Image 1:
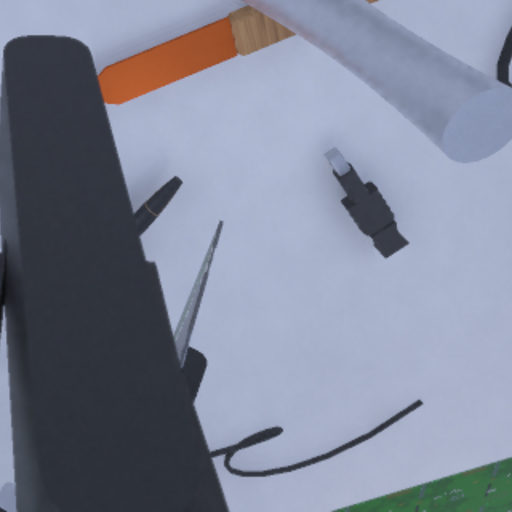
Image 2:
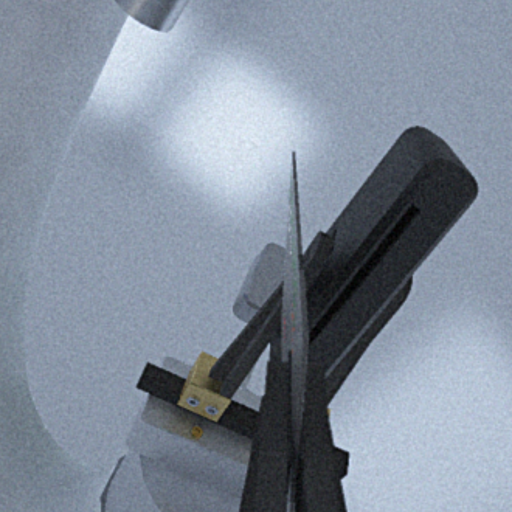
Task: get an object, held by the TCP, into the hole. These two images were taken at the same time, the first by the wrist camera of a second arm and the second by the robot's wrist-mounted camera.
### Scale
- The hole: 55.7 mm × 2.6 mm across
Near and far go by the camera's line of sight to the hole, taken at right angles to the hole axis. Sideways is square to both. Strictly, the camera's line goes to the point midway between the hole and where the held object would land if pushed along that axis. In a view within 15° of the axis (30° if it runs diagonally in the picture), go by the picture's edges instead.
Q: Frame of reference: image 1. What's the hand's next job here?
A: Twist the object 31° clockwise, as seen from its rear end. Move the object 2.21 cm to the left and 1.09 cm toward the viewer. Then guide it straight in.
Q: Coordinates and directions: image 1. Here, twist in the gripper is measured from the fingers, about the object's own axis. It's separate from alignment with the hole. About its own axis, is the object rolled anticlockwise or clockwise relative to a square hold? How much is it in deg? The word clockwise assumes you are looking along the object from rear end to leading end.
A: 0°
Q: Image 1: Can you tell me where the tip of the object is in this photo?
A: (194,316)
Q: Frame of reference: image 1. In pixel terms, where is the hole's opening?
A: (72,318)
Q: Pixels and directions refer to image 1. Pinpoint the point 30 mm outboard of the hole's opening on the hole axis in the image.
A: (57,393)
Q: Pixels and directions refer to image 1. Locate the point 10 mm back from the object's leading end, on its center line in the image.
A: (183,343)
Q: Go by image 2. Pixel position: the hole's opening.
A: (358,280)
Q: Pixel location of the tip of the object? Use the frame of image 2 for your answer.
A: (287,239)
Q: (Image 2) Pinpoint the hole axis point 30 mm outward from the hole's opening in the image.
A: (370,340)
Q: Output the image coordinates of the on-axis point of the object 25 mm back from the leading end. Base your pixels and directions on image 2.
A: (289,284)
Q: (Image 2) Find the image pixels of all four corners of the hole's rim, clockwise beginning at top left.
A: (412,206), (419,210), (308,348), (301,344)
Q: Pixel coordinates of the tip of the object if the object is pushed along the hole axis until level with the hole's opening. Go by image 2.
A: (287,238)
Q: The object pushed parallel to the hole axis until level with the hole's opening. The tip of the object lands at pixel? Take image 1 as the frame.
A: (194,315)
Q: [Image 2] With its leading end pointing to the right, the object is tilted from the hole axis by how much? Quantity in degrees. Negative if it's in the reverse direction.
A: -1
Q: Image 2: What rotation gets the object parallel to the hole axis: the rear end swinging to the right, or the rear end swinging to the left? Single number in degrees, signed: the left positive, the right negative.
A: +1
